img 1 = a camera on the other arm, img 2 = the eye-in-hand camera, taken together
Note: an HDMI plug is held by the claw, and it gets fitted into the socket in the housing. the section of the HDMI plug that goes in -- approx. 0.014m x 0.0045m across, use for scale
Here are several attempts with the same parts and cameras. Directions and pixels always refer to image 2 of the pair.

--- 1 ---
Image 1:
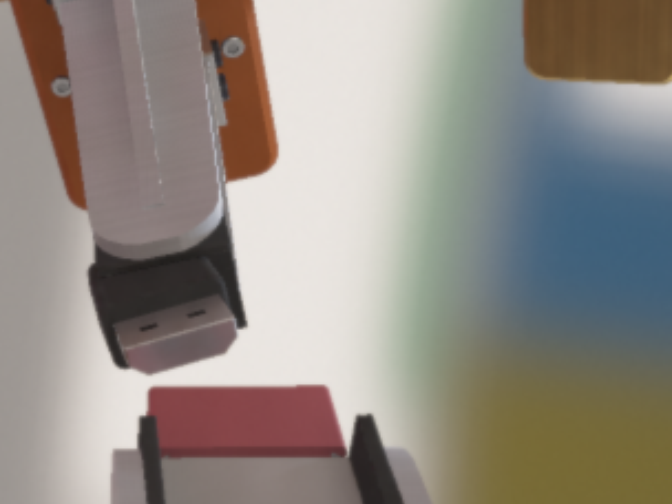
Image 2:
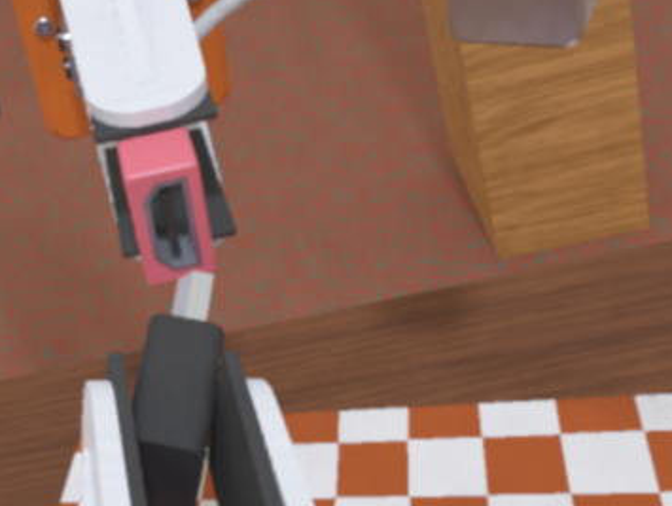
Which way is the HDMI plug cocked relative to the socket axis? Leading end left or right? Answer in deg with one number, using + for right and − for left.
18
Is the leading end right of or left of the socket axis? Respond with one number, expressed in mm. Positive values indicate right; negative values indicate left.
0.0
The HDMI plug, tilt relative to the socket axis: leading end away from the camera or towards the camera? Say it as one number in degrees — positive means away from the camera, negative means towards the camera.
-5
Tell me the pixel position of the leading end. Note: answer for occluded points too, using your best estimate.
(192, 304)
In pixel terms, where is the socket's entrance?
(172, 227)
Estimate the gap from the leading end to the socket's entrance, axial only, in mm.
12.1 mm

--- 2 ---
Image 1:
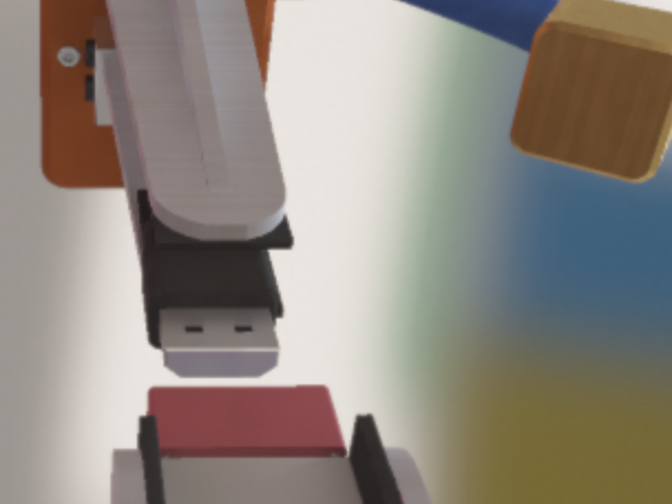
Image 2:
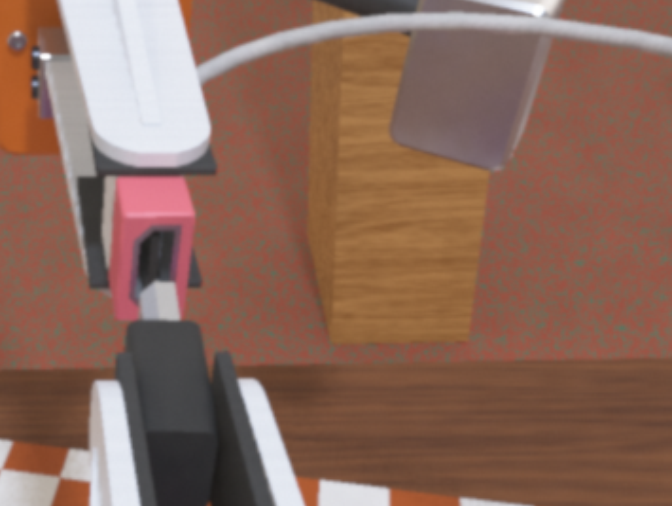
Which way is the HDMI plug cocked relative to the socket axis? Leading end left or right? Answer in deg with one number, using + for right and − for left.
3
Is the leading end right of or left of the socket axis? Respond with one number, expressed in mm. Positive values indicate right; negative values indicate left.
-1.5
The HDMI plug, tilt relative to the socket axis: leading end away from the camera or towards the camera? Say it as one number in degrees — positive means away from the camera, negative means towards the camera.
1
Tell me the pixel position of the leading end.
(153, 320)
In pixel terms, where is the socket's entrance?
(154, 269)
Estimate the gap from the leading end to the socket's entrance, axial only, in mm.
11.4 mm

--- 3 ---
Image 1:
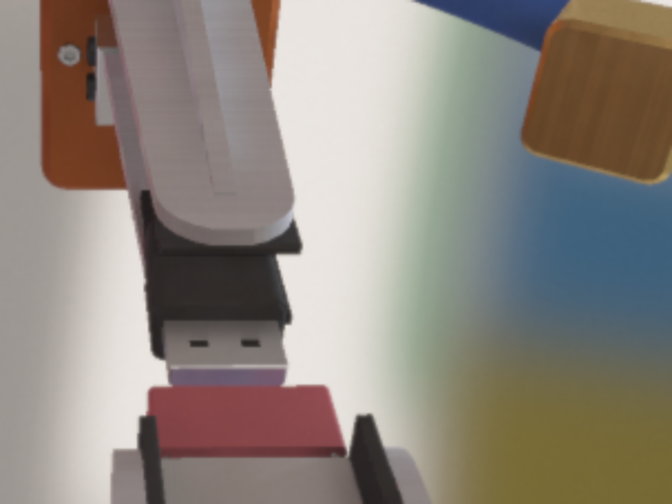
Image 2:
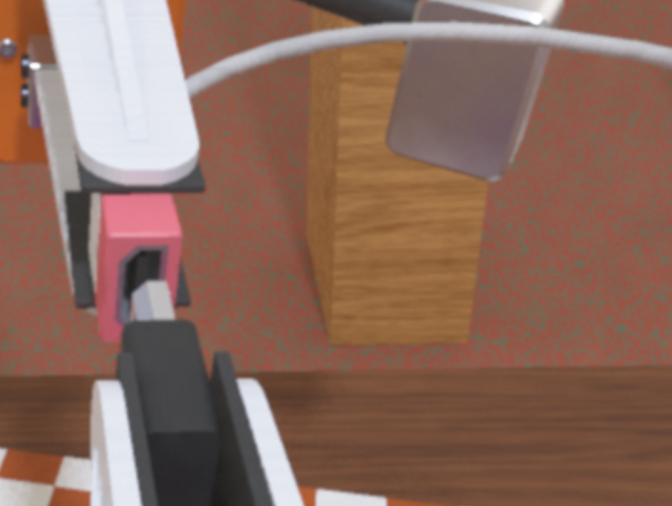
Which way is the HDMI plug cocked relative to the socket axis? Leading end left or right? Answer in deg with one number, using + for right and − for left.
0
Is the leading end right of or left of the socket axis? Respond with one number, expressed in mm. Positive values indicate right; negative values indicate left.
0.0
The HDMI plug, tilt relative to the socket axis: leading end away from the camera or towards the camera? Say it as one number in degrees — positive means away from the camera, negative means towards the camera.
0
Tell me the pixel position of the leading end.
(145, 320)
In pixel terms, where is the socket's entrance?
(140, 290)
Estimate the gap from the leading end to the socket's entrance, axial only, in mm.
6.5 mm

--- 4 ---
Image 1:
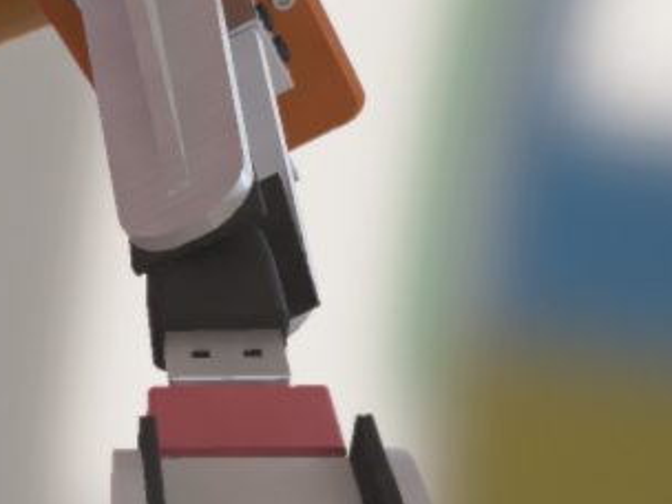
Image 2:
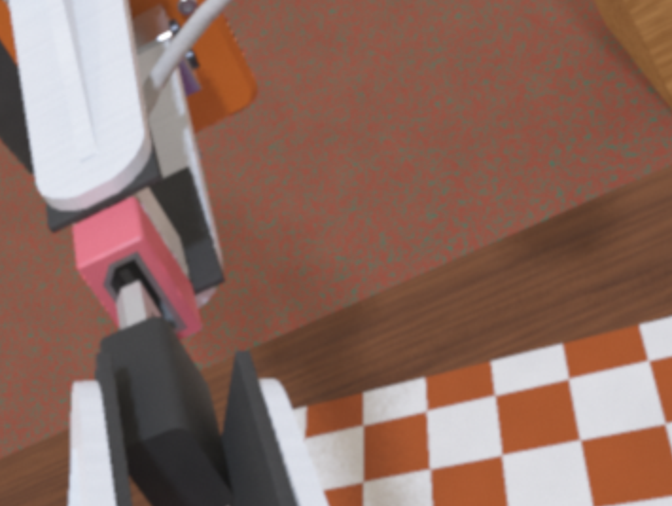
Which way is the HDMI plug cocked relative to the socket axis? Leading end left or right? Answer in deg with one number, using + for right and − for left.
0
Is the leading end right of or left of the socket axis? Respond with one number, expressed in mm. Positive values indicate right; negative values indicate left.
0.1
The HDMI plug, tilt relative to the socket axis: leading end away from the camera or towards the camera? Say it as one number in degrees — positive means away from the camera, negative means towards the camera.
0
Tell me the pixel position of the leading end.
(146, 320)
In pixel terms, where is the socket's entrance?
(141, 300)
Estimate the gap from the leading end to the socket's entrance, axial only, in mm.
4.4 mm

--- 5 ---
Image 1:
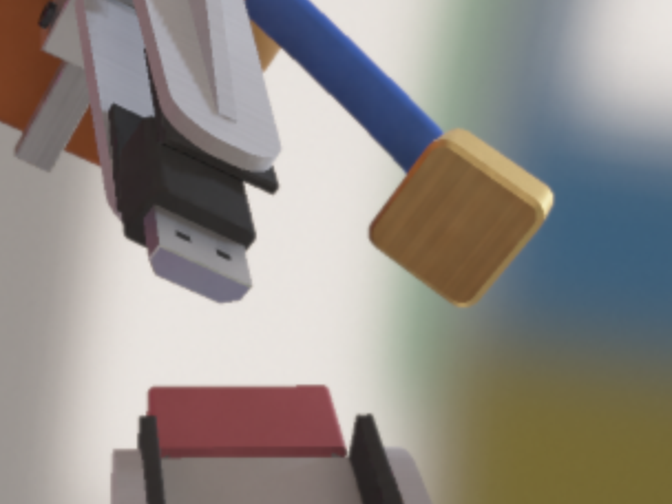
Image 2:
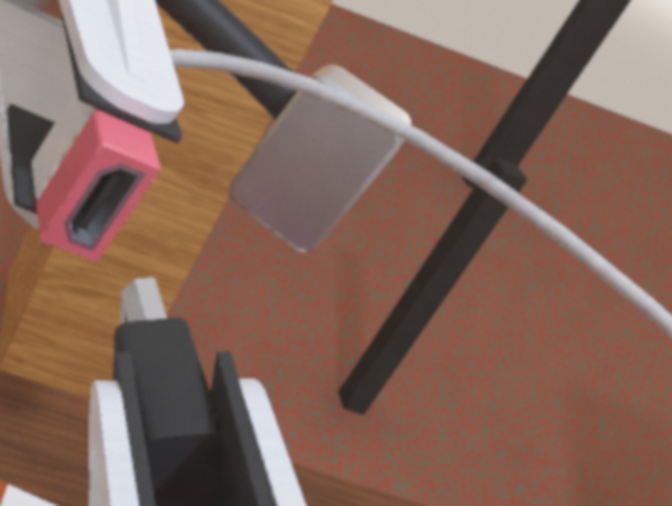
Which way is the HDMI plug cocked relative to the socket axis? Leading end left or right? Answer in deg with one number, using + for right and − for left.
-2
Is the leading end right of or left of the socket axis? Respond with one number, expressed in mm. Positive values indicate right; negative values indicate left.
1.9
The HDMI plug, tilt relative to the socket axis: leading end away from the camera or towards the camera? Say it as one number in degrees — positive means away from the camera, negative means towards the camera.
-2
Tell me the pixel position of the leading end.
(135, 315)
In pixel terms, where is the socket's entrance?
(99, 205)
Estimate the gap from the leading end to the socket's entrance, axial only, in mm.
20.9 mm
